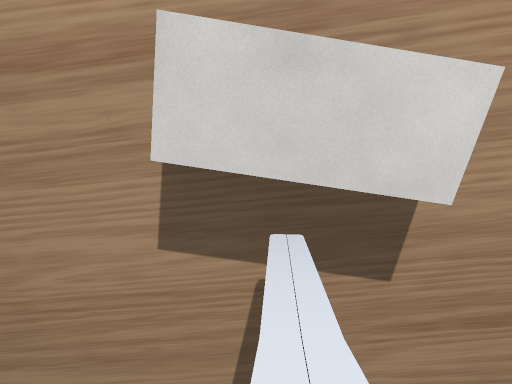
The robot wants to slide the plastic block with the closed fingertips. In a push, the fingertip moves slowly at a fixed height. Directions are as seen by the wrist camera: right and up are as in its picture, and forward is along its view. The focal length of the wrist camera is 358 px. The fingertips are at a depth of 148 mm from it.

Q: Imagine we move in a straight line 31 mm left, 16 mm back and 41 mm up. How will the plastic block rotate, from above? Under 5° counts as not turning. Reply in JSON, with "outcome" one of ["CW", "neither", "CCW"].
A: {"outcome": "CW"}

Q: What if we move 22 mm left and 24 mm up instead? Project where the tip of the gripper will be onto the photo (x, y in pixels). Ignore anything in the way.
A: [232, 181]
